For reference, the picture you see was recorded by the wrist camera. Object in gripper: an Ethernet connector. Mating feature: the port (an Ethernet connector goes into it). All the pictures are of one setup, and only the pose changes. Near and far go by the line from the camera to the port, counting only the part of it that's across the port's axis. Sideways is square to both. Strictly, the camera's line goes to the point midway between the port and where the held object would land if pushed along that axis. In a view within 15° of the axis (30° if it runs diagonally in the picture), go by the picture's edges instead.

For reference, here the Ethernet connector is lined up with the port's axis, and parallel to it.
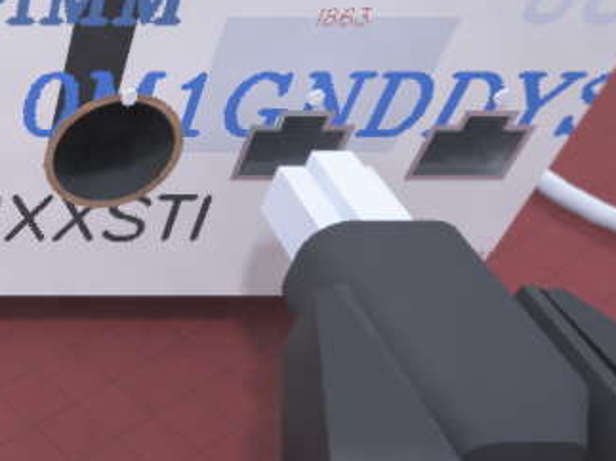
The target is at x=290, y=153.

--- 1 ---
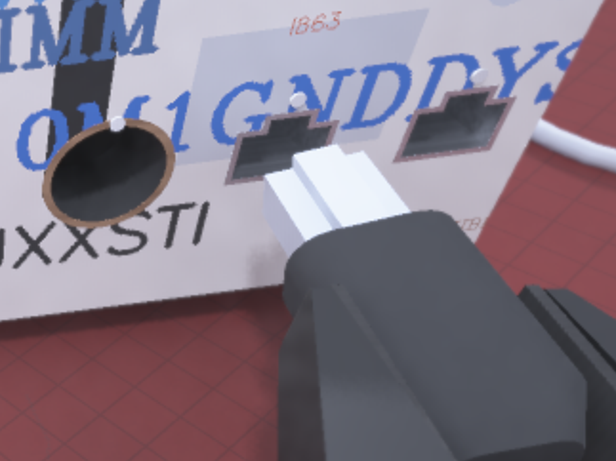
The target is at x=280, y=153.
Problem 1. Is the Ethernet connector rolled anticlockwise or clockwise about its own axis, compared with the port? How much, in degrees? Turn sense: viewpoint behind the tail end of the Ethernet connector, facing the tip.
anticlockwise, 12°

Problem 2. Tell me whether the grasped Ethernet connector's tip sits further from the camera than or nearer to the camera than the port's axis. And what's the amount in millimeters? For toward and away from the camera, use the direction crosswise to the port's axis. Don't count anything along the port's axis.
nearer, 3.1 mm

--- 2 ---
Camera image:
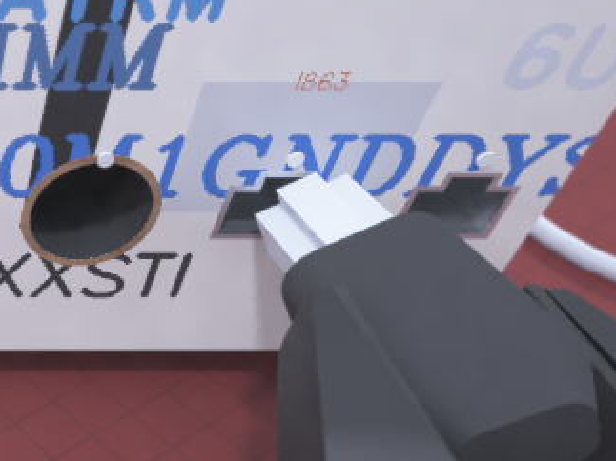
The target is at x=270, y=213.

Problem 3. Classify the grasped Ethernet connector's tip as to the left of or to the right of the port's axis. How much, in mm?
right, 3.4 mm

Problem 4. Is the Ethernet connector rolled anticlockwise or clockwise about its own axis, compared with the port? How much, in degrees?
anticlockwise, 31°

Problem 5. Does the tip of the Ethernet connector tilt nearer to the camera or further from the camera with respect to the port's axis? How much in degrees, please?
further, 7°

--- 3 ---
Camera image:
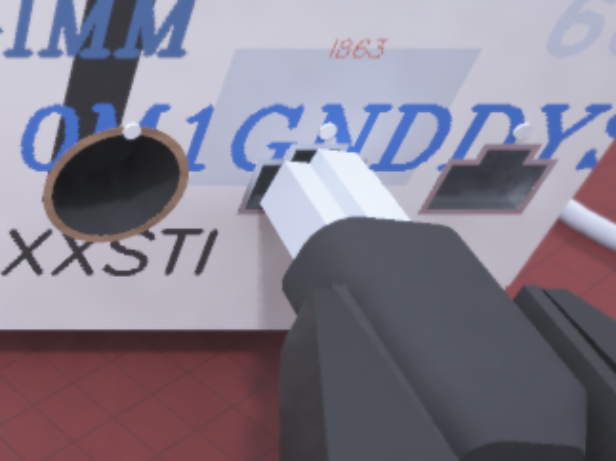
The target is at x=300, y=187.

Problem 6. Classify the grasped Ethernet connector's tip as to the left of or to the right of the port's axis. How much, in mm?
right, 1.4 mm

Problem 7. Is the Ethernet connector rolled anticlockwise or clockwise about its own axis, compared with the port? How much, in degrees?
clockwise, 7°

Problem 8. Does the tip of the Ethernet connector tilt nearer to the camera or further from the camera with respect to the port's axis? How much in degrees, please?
0°

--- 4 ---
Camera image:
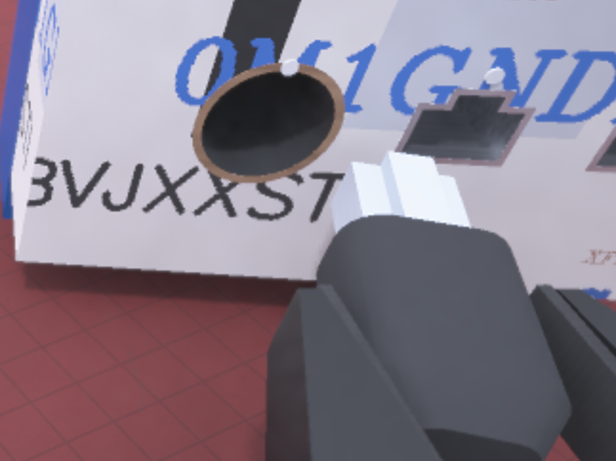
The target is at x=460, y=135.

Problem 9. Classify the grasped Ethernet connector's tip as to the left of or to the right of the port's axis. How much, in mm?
left, 9.5 mm

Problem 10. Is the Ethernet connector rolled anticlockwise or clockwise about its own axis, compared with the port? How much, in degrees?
clockwise, 1°

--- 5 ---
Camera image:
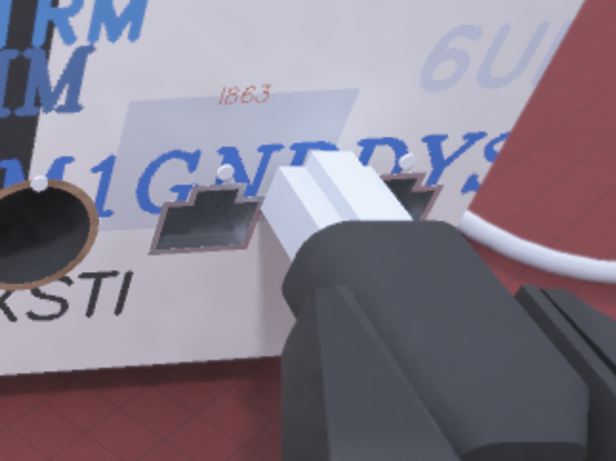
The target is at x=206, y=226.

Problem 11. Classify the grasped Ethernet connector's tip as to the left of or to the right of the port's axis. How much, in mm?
right, 12.9 mm

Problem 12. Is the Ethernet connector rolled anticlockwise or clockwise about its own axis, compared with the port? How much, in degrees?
clockwise, 1°

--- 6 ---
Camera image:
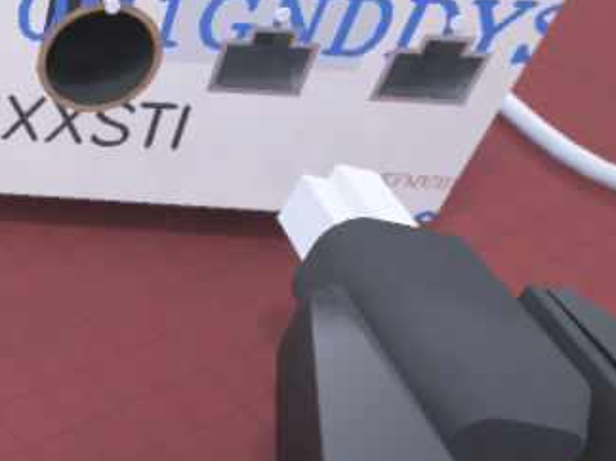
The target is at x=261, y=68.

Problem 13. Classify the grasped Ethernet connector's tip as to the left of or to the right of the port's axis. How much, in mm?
right, 0.2 mm

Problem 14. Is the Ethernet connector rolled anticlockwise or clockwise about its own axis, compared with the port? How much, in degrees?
clockwise, 9°

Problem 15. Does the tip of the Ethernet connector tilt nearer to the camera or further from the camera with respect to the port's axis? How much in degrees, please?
further, 4°

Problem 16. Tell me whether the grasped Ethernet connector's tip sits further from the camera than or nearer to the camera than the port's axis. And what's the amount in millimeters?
further, 5.0 mm
